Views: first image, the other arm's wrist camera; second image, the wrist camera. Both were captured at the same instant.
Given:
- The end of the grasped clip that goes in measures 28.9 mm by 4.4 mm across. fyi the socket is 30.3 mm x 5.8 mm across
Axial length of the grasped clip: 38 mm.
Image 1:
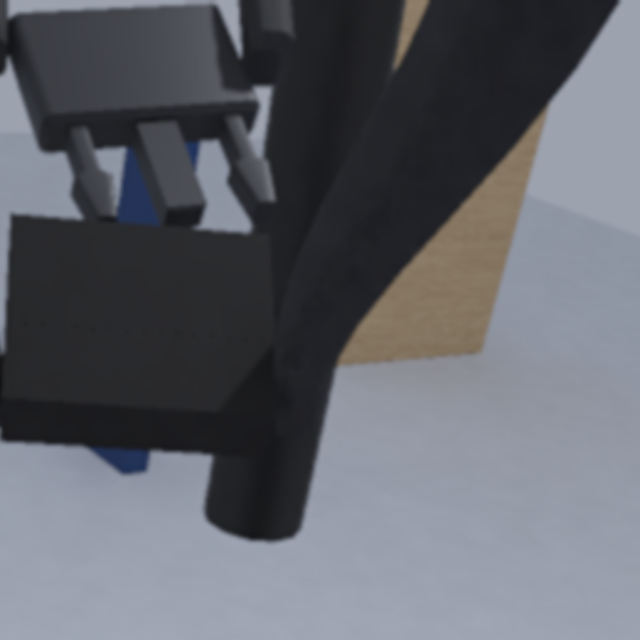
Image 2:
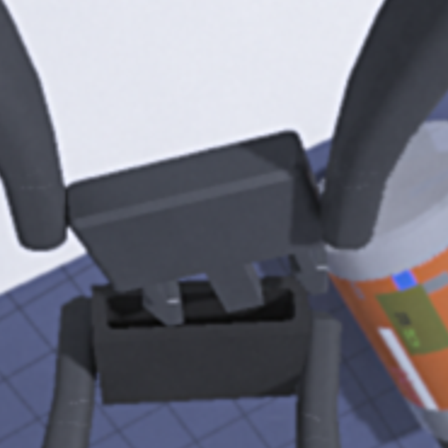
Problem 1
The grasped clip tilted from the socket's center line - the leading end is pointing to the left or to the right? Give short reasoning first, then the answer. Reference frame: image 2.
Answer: Leading end at (244, 297)
30 mm back along its center line: (195, 206)
If it were straight, that would be at (254, 205)
The difference has a component of 59.3 px to the left
At about 7.34 px/mm, that's 59.3 / 7.34 = 8.1 mm
Its rear end leans asin(8.1 / 30) = 16° that way, so its leading end points to the right
=> Right

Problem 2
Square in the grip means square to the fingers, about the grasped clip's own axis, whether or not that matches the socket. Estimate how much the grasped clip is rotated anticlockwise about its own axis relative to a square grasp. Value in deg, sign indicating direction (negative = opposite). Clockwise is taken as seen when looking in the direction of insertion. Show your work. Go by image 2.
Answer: Across its leading end, its midline runs from (164, 314) to (325, 279)
Square in the fingers, that would run from (164, 306) to (326, 287)
So it's rolled about 6° anticlockwise
=> +6

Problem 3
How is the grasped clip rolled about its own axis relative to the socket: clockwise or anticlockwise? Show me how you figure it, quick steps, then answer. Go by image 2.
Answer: Across its leading end, its midline runs from (164, 314) to (325, 279)
Matched to the socket, that would run from (164, 310) to (326, 283)
So it's rolled about 3° anticlockwise
=> Anticlockwise

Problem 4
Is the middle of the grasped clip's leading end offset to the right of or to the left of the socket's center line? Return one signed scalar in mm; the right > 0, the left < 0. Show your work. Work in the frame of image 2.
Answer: Leading end at (244, 297), socket at (200, 308)
Gap along the axis ≈ 5.2 mm
Pushed straight in, it lands at (242, 310)
Its miss has a component of 42.3 px to the right
Scale that way ≈ 6.26 px/mm
Offset = 42.3 / 6.26 = 6.8 mm
=> +6.8
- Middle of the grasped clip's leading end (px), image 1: (185, 219)
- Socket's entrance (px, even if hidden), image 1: (136, 248)
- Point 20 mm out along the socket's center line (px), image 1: (136, 137)
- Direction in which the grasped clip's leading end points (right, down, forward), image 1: [0.27, 0.87, -0.41]
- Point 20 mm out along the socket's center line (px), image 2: (203, 252)
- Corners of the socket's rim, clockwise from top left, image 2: (105, 296), (293, 287), (296, 320), (106, 329)
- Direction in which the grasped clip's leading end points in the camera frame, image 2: [0.26, 0.32, 0.91]
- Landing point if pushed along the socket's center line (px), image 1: (186, 249)

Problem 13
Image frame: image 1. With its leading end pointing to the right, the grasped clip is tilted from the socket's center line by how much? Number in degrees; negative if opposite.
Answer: +16

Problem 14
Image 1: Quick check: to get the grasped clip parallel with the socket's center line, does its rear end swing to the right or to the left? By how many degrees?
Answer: Right, 16 degrees
